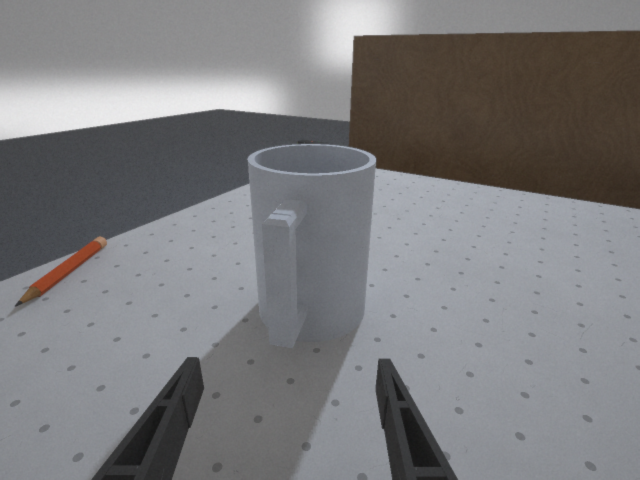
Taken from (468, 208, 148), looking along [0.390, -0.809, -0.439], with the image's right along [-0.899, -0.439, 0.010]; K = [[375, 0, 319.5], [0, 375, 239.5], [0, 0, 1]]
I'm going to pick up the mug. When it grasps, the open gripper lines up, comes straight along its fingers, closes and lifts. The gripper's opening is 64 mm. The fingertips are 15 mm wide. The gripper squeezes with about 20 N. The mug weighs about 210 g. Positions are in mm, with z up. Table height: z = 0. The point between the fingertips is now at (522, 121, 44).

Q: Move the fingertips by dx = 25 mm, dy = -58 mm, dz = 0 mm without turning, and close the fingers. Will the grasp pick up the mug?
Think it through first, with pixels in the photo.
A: Open fingertips: (242, 279) and (366, 280)
Their height above the table: 44 mm
Way in: clear.
The fingers overlap it by 24 mm from their tips.
Width at the pads: 12 mm
Once gripped, the pads press on it head-on.
Weight: about 210 g
Center of mass: (309, 252)
The pads can hold that.
Answer: Yes.

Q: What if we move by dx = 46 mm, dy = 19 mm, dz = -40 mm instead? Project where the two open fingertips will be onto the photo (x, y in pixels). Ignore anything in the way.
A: (96, 438) and (249, 439)

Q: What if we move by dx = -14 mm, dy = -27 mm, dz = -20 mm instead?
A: (275, 376) and (422, 376)

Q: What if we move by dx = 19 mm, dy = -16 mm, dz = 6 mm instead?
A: (191, 319) and (346, 321)

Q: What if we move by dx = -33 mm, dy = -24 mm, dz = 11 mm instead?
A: (311, 337) and (483, 339)
